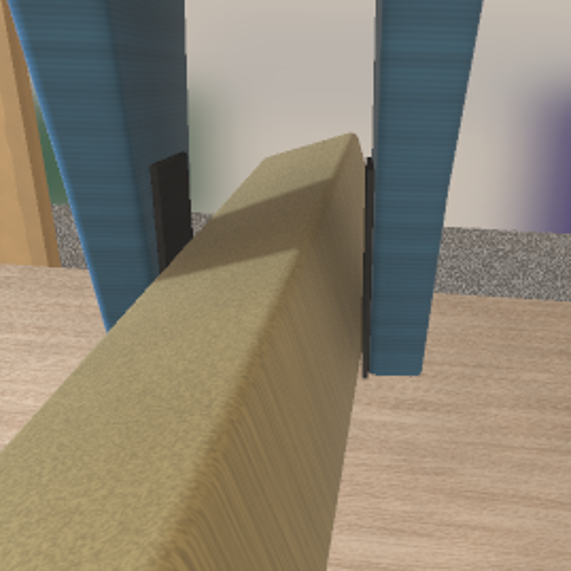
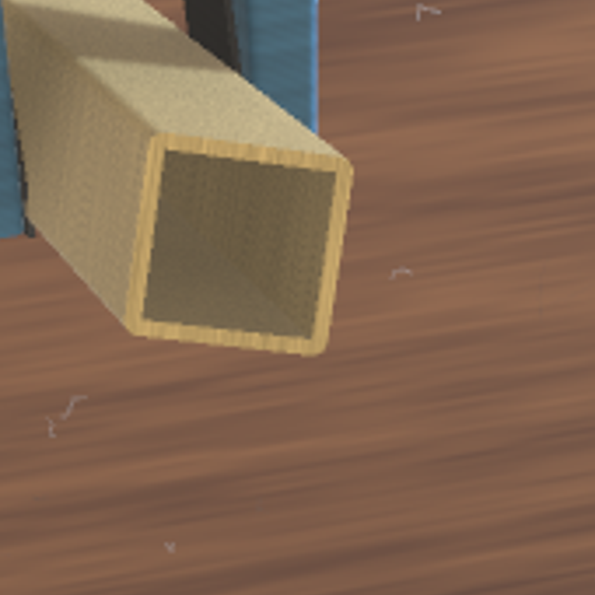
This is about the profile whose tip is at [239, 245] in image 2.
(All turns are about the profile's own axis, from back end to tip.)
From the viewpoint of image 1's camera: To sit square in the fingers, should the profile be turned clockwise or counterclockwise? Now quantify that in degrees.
clockwise, 17°
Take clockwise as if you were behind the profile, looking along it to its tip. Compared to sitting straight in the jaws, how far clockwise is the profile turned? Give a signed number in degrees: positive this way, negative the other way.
-17
